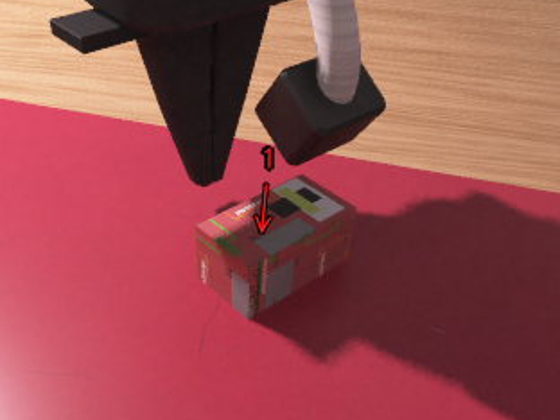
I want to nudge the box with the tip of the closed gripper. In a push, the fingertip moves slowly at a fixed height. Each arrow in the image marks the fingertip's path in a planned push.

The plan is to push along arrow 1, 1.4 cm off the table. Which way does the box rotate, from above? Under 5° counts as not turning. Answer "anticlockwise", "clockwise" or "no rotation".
no rotation
